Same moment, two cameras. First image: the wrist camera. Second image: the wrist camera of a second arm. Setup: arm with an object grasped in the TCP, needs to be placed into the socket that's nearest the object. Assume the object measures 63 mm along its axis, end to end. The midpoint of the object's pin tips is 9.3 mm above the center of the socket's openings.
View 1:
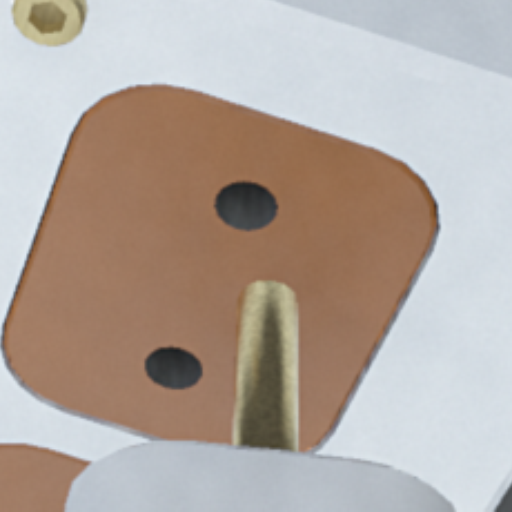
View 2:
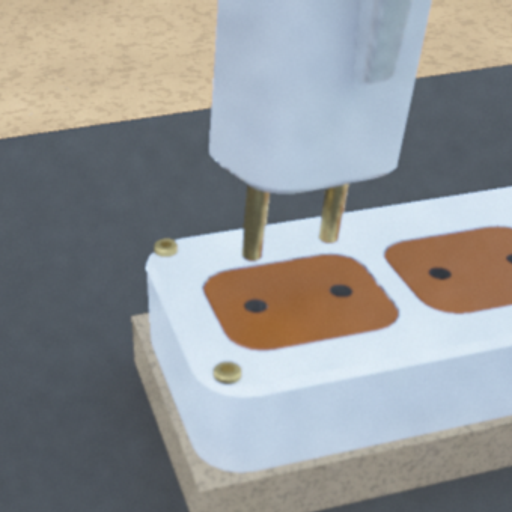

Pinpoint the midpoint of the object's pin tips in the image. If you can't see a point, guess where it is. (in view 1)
(255, 381)
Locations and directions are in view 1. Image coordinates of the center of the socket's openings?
(208, 290)
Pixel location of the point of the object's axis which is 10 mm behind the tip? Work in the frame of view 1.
(253, 492)
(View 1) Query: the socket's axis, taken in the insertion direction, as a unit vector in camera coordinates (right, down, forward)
[0.15, -0.51, 0.85]
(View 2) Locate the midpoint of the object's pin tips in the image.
(290, 249)
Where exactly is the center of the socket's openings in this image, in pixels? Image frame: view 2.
(298, 298)
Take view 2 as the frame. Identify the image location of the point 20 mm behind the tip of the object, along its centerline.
(303, 150)
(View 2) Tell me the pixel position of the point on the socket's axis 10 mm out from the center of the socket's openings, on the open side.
(303, 256)
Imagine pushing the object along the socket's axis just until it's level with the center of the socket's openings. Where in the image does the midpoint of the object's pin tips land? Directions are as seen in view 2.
(287, 287)
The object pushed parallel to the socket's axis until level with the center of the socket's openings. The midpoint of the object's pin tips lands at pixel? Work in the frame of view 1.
(262, 298)
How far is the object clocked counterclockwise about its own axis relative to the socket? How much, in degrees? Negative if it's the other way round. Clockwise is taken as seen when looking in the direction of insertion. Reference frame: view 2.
+13
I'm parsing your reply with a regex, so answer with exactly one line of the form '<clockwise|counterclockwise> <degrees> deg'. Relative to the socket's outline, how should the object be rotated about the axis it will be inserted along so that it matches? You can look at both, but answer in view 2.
clockwise 13 deg
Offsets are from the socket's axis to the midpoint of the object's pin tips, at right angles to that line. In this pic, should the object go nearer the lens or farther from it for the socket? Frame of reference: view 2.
Nearer
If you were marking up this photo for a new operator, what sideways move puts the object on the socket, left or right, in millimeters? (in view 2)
Right, 3 mm
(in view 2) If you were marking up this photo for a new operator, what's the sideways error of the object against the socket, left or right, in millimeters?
Left, 3 mm
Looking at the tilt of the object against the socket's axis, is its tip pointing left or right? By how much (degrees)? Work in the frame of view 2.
2° left
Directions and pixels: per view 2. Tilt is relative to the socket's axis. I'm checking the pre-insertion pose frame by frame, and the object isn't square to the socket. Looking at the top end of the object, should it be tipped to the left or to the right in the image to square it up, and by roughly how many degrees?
To the left, about 2°
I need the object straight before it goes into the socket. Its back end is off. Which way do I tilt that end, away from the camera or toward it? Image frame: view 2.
Toward the camera.
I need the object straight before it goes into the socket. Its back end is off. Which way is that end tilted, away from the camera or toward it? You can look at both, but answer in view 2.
Away from the camera.
